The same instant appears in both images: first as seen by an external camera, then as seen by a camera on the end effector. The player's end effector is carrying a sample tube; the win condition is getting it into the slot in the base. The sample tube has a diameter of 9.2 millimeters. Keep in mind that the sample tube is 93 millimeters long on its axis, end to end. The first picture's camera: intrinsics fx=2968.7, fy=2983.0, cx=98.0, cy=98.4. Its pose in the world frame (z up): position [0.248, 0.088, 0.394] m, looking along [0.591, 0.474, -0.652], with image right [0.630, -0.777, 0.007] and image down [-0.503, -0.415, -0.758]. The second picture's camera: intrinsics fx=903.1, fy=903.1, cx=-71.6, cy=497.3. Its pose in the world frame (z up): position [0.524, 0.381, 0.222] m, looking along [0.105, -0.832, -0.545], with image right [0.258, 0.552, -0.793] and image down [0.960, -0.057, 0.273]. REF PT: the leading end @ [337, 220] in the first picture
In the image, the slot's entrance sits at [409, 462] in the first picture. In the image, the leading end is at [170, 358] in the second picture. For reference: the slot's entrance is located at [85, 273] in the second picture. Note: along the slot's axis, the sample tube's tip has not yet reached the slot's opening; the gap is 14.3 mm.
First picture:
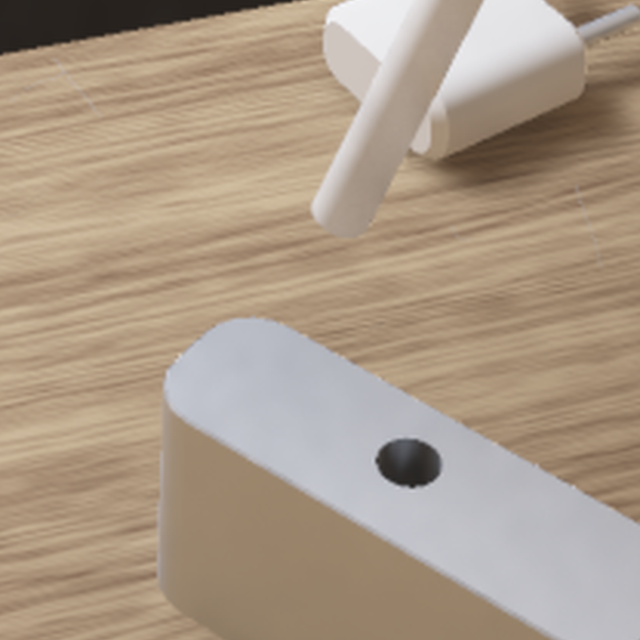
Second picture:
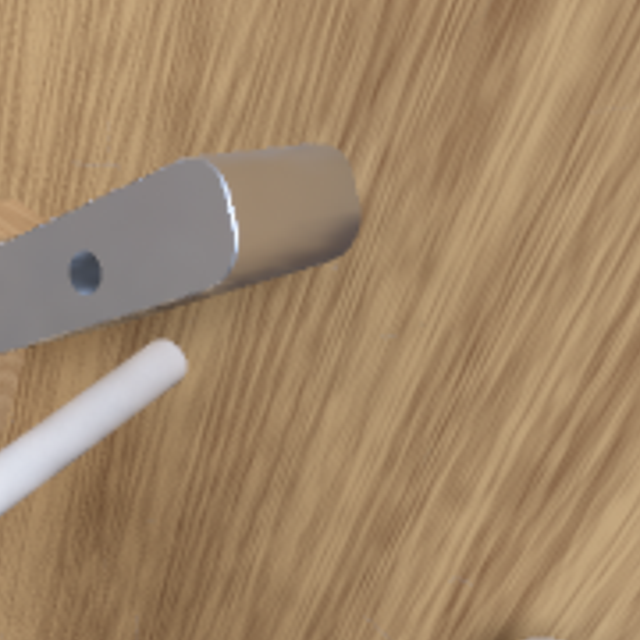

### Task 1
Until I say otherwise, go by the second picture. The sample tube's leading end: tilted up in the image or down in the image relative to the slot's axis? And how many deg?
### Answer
18 deg up
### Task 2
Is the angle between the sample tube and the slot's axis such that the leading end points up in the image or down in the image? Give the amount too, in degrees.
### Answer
18 deg up
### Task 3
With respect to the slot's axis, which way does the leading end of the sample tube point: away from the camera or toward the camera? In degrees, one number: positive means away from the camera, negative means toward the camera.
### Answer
-10
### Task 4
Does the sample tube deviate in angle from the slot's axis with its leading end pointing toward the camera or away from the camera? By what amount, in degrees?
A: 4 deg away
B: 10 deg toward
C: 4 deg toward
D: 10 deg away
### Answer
B
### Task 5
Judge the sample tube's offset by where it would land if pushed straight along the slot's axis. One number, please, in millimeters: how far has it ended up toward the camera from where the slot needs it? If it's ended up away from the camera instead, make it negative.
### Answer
+30.9 mm
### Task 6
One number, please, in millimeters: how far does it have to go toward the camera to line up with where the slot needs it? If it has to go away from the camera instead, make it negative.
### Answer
-30.9 mm
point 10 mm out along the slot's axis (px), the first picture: [414, 415]
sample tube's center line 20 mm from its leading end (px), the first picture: [389, 117]
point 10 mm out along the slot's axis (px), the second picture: [52, 279]
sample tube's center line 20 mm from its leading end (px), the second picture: [94, 414]
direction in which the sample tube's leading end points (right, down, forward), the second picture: [0.77, -0.55, 0.32]
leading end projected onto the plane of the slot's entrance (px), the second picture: [217, 344]
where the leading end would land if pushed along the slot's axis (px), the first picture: [332, 288]
